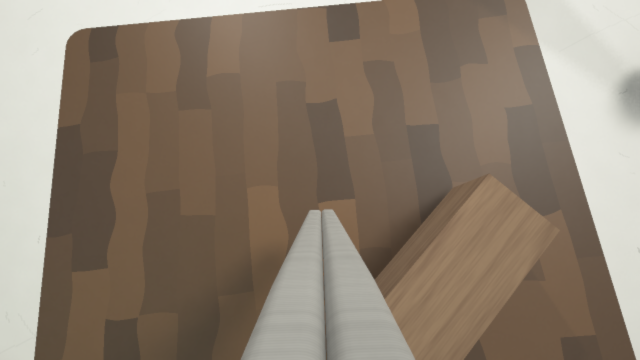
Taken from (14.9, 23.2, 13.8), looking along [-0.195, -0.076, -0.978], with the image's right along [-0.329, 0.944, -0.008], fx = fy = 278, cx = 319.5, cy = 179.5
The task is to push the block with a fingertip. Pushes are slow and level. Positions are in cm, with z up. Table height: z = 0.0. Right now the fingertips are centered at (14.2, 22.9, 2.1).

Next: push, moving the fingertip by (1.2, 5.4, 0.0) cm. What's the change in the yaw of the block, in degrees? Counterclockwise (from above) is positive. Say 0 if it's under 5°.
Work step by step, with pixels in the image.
The push goes from (321, 221) to (441, 295).
In the image, it goes mostly right.
The center of mass is at (445, 271). Projected to the push's height, it's at (451, 273).
The push's line passes below the center of mass.
Pushing right, below the center of mass, turns it counterclockwise.
Answer: 39

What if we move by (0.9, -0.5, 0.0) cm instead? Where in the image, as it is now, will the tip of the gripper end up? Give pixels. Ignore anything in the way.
(303, 238)

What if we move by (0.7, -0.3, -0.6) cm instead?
(310, 235)

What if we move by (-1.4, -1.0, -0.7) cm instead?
(310, 185)
